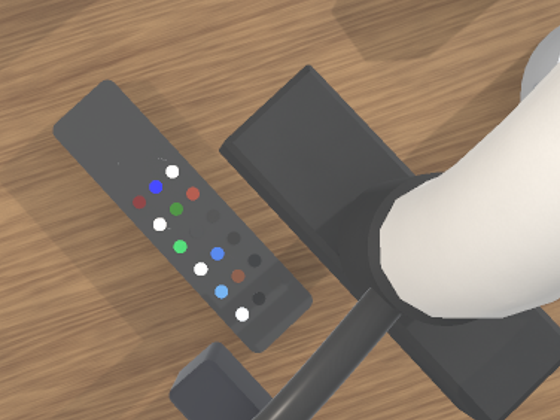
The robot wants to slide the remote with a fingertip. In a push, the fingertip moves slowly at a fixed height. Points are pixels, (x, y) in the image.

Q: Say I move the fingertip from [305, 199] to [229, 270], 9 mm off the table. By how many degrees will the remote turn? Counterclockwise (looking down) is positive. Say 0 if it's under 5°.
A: -18
